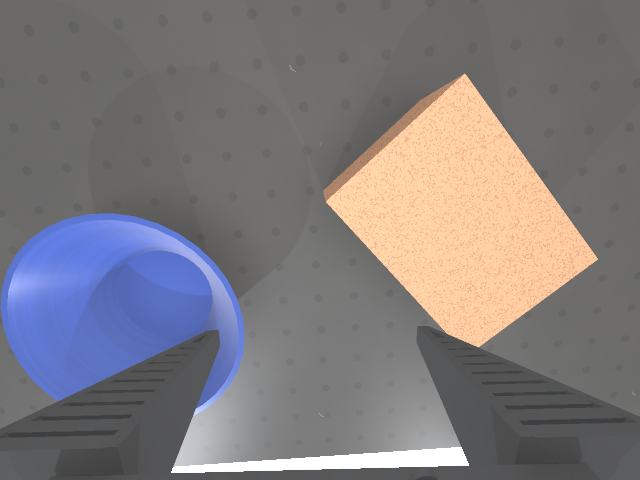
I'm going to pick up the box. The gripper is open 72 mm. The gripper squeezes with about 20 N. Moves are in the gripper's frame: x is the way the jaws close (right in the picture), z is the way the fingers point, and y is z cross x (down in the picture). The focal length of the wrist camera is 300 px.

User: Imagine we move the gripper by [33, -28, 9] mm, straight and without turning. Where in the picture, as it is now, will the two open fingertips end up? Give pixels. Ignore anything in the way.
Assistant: [309, 256] and [503, 252]

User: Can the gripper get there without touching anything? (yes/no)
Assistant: yes
